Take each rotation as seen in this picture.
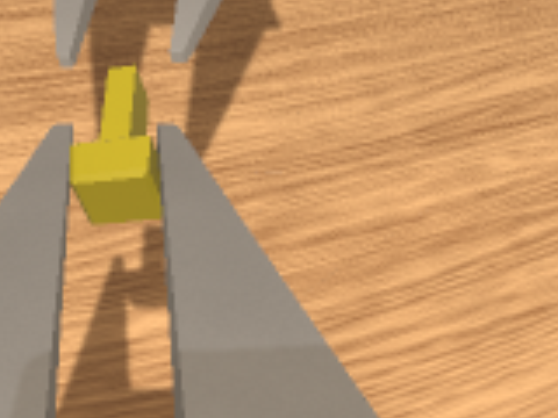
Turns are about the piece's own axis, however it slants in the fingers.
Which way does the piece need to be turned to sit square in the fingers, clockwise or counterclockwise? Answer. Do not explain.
Clockwise
